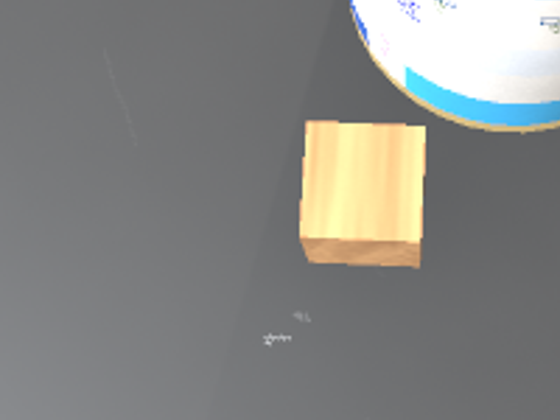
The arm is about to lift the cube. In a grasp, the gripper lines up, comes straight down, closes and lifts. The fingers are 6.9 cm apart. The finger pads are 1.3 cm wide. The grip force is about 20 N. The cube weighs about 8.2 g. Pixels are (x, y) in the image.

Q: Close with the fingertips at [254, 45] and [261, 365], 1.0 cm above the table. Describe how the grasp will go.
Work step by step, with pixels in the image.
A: Way in: clear.
Between the pads: nothing. They close 0.3 cm to the side of it.
Answer: The fingers miss it, and close on air.
